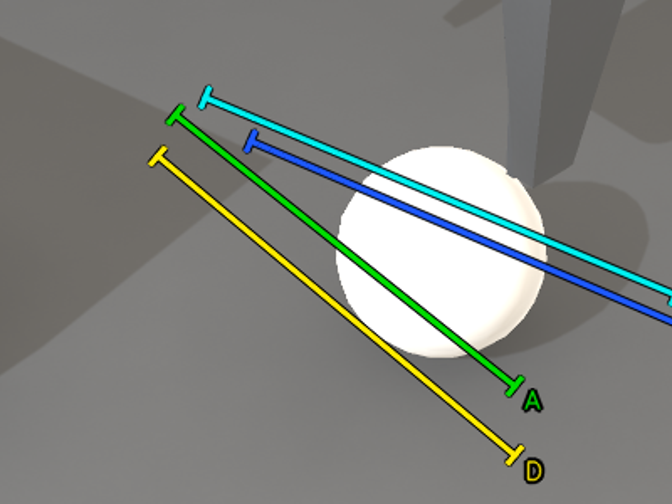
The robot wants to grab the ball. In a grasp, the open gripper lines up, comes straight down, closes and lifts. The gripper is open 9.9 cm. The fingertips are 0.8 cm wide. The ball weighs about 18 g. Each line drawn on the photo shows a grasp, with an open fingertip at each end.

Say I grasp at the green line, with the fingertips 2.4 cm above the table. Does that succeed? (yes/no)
no
